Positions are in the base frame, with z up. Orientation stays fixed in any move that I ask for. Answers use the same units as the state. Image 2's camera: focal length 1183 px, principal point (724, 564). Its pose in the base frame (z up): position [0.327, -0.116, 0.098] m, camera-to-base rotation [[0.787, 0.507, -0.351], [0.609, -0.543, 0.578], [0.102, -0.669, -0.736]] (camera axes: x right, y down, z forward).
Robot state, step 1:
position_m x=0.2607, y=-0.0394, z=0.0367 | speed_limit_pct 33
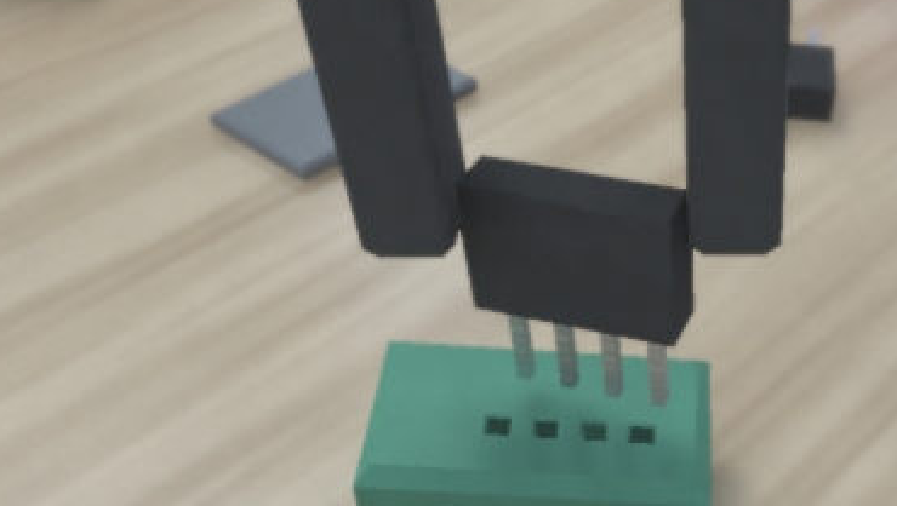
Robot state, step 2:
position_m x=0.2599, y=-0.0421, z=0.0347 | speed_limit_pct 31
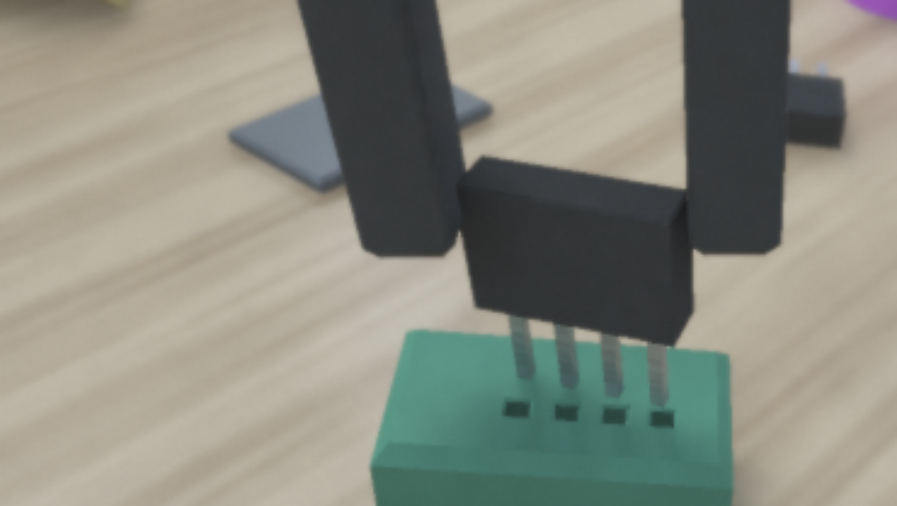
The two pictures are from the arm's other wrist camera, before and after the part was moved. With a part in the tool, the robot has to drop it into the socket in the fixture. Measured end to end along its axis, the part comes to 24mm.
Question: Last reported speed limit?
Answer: 31%
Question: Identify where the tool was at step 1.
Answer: x=0.2607, y=-0.0394, z=0.0367
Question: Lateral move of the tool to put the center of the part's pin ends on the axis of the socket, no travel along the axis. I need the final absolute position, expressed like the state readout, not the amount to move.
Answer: x=0.2617, y=-0.0444, z=0.0347
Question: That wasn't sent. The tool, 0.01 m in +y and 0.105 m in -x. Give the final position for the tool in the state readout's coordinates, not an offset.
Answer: x=0.1549, y=-0.0321, z=0.0347
